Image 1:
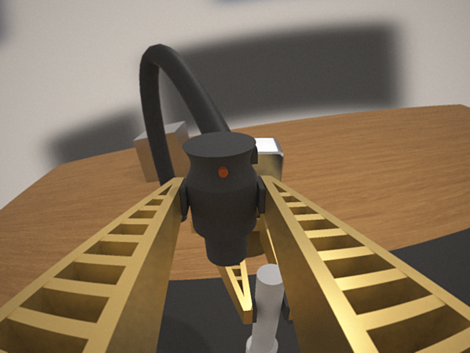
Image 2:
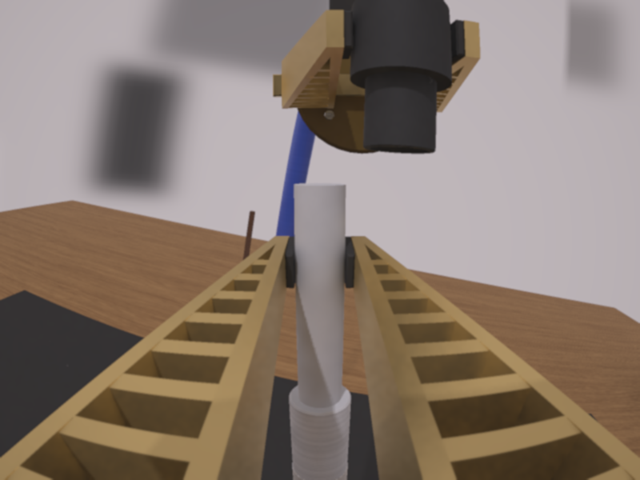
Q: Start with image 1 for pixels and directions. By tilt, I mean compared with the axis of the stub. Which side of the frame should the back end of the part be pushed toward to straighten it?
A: Right

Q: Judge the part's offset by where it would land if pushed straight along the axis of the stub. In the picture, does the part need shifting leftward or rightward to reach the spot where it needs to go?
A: It needs shifting rightward.

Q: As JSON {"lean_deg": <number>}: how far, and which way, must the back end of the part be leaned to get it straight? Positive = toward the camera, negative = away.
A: {"lean_deg": -2.6}

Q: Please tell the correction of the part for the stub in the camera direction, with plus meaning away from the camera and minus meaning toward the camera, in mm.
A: -3 mm
